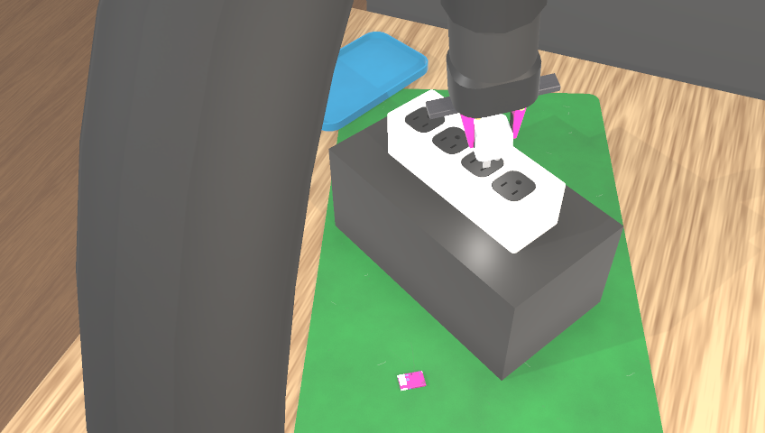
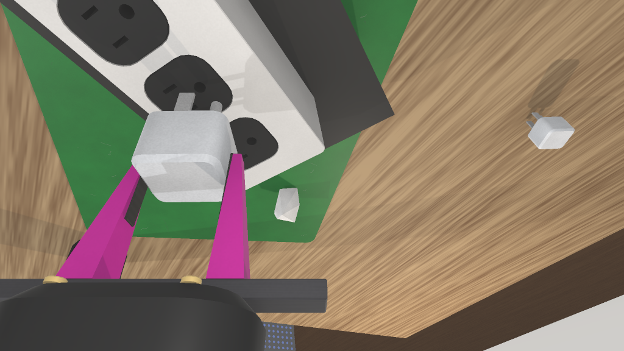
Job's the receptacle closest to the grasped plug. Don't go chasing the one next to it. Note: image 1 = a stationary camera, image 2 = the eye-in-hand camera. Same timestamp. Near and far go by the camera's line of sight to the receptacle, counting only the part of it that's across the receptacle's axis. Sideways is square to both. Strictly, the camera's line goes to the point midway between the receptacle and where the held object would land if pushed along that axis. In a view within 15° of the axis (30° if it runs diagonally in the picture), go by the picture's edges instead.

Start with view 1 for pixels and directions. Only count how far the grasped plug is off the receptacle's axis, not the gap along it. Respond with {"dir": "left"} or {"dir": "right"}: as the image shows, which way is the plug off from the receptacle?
{"dir": "right"}
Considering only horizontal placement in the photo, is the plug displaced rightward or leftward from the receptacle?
It's displaced rightward.
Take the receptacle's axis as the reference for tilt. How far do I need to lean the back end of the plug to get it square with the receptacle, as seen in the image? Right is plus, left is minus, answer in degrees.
3°
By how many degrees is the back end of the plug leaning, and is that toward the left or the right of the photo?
3°, toward the left.
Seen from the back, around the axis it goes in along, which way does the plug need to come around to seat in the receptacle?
Counterclockwise
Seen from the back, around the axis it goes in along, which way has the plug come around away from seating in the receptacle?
Clockwise
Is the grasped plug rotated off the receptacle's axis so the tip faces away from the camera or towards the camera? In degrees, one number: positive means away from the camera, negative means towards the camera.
9
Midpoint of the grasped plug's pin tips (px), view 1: (490, 160)
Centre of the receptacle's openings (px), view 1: (482, 162)
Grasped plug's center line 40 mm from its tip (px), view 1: (491, 130)
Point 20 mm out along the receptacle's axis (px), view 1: (484, 145)
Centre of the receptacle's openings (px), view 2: (189, 93)
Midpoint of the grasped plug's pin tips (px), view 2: (203, 104)
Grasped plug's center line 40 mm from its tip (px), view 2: (185, 178)
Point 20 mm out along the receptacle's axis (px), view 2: (182, 121)
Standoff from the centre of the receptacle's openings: 0.42 cm
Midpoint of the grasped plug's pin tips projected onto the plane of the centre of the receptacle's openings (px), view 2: (204, 99)
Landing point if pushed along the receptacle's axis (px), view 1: (489, 163)
